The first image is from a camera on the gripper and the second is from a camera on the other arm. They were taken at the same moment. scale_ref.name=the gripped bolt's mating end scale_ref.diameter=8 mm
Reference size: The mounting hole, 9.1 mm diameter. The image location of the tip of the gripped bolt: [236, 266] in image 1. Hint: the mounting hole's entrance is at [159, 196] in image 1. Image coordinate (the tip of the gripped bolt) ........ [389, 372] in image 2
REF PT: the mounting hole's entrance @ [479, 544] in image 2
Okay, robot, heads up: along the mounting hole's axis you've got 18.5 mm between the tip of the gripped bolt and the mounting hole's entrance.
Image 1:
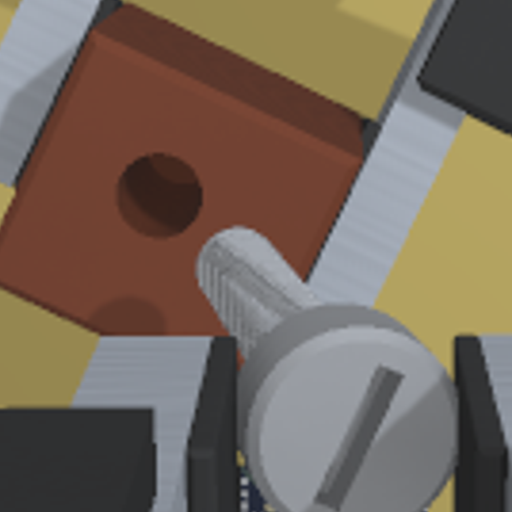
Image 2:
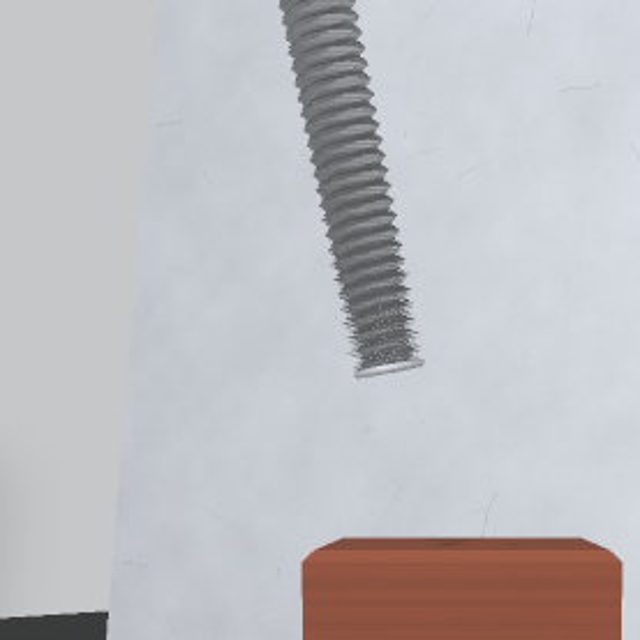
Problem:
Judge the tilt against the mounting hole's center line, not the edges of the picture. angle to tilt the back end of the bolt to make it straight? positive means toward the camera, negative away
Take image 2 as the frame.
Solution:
-5°
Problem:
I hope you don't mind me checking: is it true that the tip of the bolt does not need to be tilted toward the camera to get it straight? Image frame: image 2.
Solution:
No
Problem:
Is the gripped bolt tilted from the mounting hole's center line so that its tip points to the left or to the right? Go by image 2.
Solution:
right
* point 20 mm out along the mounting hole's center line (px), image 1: [139, 234]
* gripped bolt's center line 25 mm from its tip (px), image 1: [282, 331]
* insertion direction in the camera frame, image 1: [0.00, -0.16, 0.99]
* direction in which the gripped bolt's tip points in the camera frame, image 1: [-0.21, -0.16, 0.97]
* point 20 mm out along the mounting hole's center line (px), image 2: [479, 359]
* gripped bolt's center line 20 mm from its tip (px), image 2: [352, 182]
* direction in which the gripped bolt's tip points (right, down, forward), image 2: [0.19, 0.97, 0.14]
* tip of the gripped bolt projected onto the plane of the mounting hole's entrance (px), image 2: [390, 544]
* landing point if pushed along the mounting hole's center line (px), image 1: [246, 227]
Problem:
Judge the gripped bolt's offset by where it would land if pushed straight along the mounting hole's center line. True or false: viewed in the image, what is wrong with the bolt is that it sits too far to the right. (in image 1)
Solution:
True
